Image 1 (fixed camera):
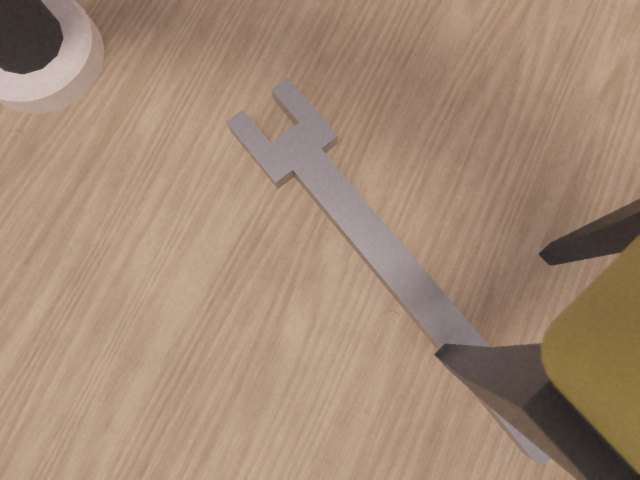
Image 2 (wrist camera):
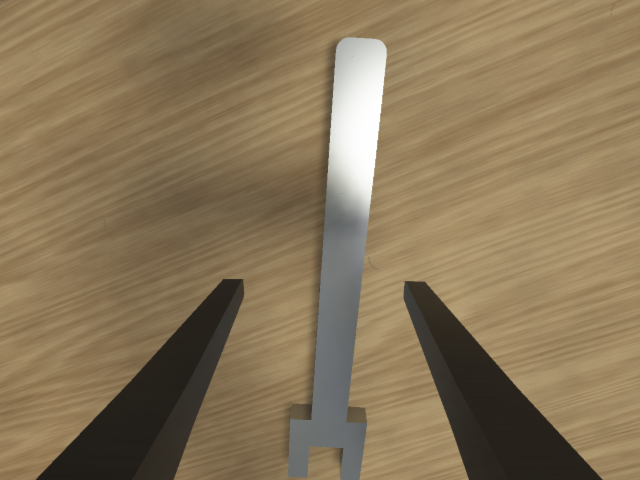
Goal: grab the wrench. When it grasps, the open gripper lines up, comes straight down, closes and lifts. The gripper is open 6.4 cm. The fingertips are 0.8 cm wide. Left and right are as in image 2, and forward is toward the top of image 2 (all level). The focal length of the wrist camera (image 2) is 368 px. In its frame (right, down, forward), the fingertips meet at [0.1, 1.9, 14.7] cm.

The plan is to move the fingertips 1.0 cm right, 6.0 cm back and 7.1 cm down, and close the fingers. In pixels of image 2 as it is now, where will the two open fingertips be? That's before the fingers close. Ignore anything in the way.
[288, 318] and [389, 320]

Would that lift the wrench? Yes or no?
Yes
